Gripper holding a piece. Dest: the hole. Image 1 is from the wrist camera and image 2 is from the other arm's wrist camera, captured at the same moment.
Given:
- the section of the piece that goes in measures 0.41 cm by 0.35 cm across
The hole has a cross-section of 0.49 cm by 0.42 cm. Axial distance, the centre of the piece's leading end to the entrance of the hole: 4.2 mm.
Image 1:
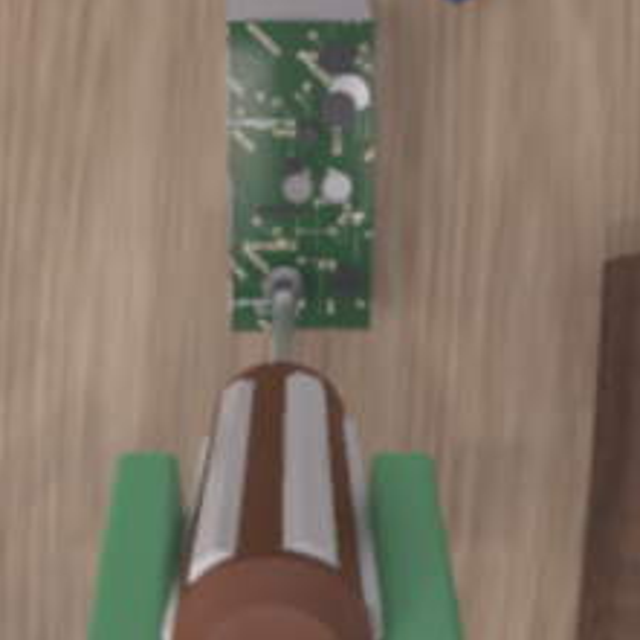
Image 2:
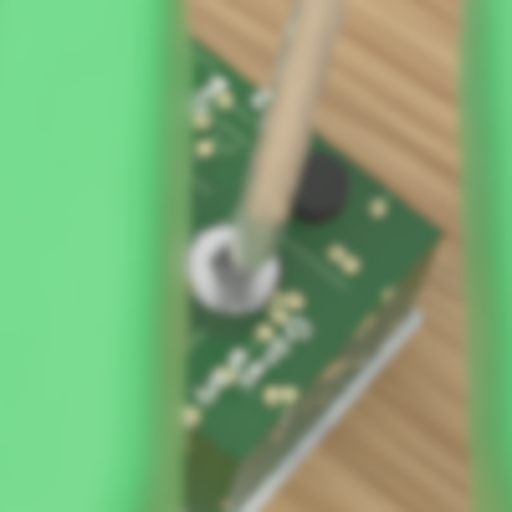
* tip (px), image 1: (284, 298)
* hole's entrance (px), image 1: (284, 287)
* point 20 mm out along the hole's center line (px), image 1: (285, 312)
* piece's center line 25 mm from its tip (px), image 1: (283, 333)
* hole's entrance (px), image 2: (233, 265)
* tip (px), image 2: (251, 252)
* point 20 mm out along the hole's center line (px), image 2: (265, 156)
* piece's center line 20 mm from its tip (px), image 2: (281, 143)
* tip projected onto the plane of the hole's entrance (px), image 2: (245, 274)
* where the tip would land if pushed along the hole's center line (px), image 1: (284, 293)
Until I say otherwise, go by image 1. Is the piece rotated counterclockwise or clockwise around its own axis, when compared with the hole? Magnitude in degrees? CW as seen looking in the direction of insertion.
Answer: Can't tell exactly from this view: probably between 11° clockwise and 18° counterclockwise. I'd look again from closer, or from another side.
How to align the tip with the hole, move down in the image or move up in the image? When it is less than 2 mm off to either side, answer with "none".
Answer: none
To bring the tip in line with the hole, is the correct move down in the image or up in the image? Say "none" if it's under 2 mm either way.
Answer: none
